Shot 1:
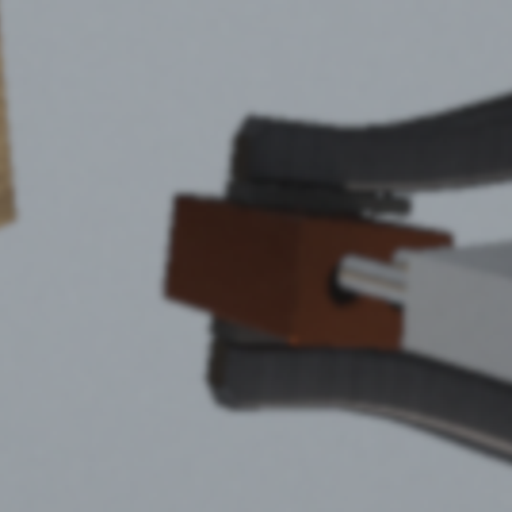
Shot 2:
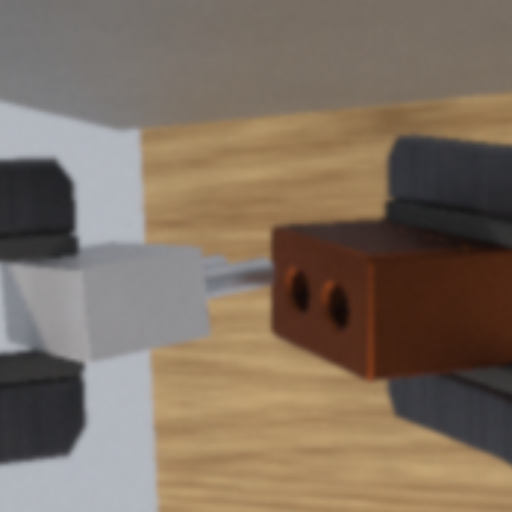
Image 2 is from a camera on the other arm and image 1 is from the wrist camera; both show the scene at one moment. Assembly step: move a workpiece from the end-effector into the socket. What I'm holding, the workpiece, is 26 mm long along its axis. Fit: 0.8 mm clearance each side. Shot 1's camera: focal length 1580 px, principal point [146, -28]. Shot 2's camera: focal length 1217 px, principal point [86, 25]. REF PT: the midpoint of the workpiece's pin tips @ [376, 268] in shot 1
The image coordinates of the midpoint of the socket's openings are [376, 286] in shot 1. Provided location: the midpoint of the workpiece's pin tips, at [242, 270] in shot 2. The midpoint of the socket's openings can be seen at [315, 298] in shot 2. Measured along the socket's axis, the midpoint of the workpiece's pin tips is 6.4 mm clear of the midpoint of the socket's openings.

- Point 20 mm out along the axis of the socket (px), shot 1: [499, 317]
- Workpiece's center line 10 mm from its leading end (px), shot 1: [451, 287]
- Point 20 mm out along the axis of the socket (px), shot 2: [149, 313]
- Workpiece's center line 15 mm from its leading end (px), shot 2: [131, 291]
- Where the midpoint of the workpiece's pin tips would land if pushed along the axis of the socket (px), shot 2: [292, 266]
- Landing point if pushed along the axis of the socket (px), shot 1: [340, 259]
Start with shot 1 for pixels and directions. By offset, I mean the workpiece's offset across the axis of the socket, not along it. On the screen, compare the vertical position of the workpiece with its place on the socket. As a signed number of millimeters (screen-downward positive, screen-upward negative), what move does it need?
+2 mm
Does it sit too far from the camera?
No.
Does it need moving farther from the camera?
Yes.
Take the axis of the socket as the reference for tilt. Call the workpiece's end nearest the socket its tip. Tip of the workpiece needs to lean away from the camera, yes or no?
Yes
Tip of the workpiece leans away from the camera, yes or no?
No
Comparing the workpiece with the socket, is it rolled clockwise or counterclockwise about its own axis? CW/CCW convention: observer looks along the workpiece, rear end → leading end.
Counterclockwise
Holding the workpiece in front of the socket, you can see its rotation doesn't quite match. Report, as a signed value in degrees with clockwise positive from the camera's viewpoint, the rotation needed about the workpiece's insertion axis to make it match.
+7 degrees
